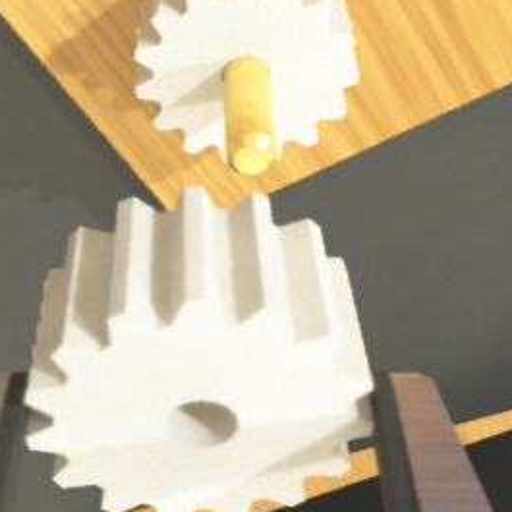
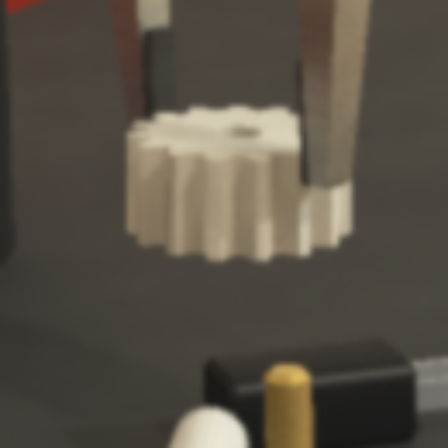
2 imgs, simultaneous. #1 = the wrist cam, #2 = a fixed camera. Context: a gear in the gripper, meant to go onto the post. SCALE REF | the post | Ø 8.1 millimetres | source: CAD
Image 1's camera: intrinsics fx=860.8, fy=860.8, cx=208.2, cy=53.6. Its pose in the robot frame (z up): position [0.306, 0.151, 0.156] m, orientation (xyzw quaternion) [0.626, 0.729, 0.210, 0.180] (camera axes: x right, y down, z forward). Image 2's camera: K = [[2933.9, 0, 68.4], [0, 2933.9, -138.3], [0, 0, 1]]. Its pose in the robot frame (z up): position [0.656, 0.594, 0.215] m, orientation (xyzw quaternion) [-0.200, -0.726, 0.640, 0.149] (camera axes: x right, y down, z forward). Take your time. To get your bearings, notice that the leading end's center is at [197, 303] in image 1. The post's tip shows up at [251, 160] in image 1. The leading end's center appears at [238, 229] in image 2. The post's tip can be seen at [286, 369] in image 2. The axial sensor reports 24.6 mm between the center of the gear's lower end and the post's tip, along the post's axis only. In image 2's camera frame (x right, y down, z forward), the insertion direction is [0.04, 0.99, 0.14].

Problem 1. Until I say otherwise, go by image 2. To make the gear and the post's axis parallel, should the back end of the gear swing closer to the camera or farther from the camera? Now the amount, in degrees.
farther, 1°

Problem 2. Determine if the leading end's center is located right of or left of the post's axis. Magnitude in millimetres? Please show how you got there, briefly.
Leading end at [238, 229], post at [286, 369]
Gap along the axis ≈ 24.6 mm
Pushed straight on, it lands at [242, 363]
Its miss has a component of 43.9 px left
Scale that way ≈ 5.64 px/mm
Offset = 43.9 / 5.64 = 7.8 mm
Answer: left, 7.8 mm

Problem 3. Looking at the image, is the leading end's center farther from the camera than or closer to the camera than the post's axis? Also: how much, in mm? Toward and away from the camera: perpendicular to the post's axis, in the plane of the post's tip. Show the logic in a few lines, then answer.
Image 2: leading end at [238, 229], post at [286, 369]
Image 1: leading end at [197, 303], post at [251, 160]
Let g be the gap along the axis, d the offset away from image 2's camera, and s the offset to the right in image 2
s ≈ -7.8 mm
In image 2 it looks 24.6 mm out along the axis: 0.95 g + 0.3 d = 24.6
In image 1 it looks 17.7 mm out along the axis: 0.63 g - 0.55 d - 0.55 s = 17.7
Solving: g = 24.7 mm, d = 3.9 mm
Answer: farther, 3.9 mm
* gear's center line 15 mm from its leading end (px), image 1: [200, 404]
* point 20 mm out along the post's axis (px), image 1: [258, 257]
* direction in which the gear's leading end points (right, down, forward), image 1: [-0.03, -0.52, 0.85]
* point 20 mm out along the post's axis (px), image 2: [283, 259]
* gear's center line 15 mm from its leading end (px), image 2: [238, 147]
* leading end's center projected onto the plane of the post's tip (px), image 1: [199, 178]

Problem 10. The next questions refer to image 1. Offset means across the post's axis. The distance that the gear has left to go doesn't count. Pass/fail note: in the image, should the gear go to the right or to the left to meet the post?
To the right
